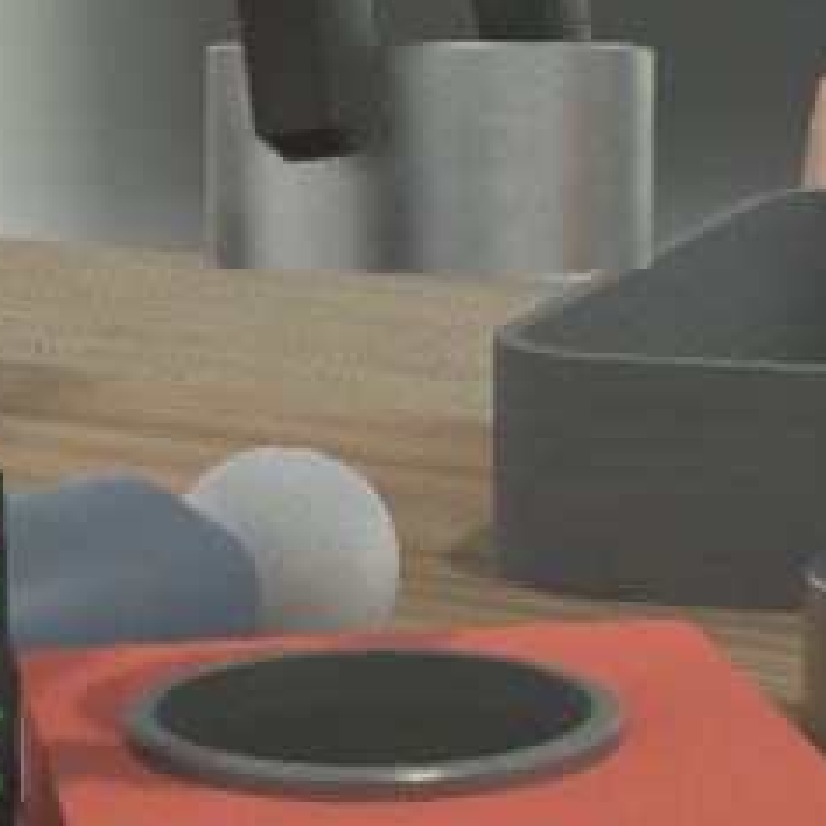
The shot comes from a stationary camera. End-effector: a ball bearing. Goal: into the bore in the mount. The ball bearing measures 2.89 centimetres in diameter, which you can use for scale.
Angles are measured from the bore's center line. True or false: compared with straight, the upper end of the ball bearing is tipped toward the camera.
False
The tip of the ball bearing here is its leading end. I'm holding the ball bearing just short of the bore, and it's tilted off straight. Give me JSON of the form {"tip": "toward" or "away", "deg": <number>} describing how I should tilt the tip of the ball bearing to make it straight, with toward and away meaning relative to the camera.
{"tip": "away", "deg": 7}
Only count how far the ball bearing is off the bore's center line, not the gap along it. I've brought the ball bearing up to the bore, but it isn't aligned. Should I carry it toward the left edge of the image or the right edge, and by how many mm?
The left edge, 4.0 mm
